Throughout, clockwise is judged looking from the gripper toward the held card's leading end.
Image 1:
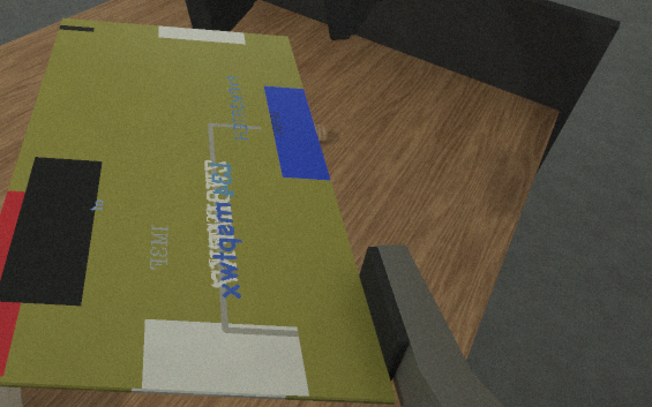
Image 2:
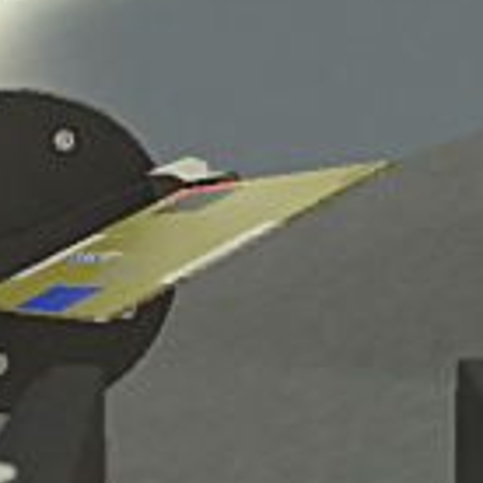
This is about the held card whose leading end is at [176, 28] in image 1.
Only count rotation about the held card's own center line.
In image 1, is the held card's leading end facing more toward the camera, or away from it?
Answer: Away

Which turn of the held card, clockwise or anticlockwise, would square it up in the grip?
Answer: Anticlockwise
